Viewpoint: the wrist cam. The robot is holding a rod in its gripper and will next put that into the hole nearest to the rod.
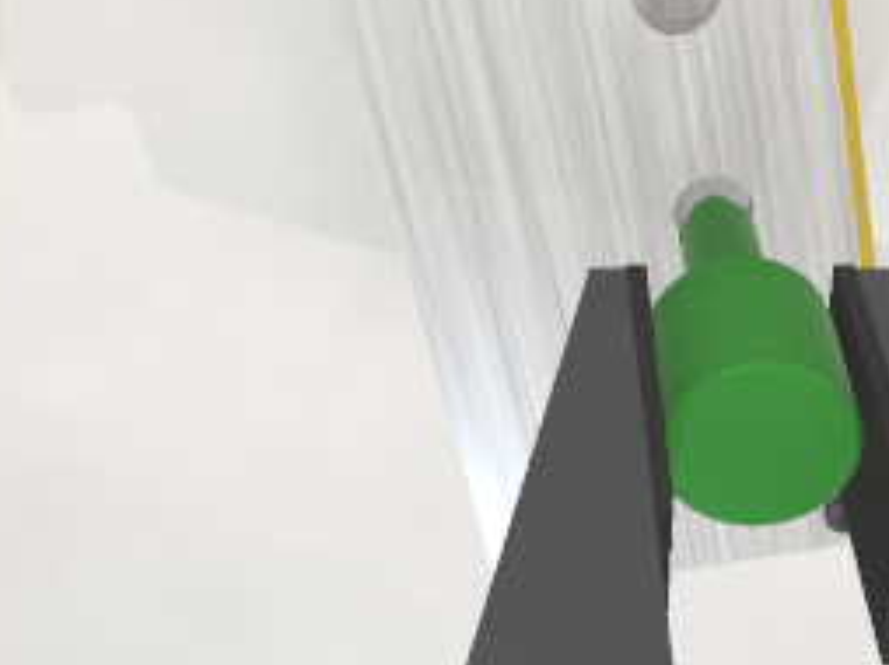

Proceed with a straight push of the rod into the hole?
Yes. It's lined up and straight, so guide it straight in.
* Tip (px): (713, 212)
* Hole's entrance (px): (713, 211)
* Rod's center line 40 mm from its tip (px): (757, 433)
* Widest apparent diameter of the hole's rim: 81 px
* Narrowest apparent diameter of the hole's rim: 69 px
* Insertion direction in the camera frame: [0.00, -0.51, 0.86]
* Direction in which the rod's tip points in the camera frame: [0.00, -0.51, 0.86]
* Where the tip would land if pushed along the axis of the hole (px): (713, 211)
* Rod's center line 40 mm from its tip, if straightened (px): (757, 433)
